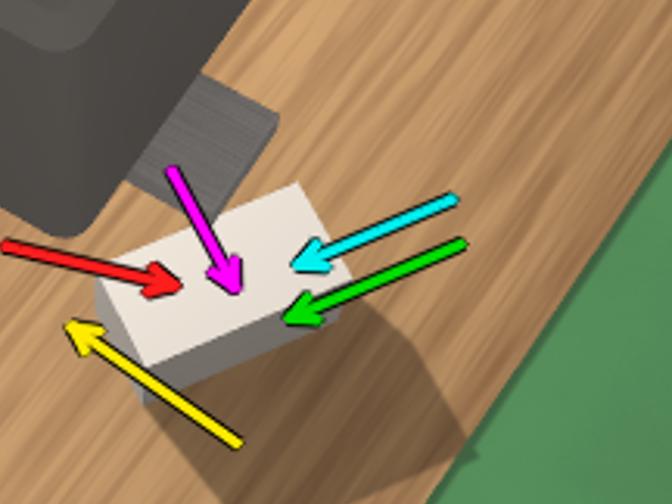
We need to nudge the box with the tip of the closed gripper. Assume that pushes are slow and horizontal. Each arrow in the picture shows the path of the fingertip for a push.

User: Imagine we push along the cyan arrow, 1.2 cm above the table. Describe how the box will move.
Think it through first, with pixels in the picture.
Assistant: The push goes from (452, 199) to (298, 264).
In the picture, it goes mostly left.
The center of mass is at (219, 294). Projected to the push's height, it's at (218, 299).
The push's line passes through the center of mass.
Pushing left, through the center of mass, slides it with almost no turn.
Answer: It slides along with almost no turn.
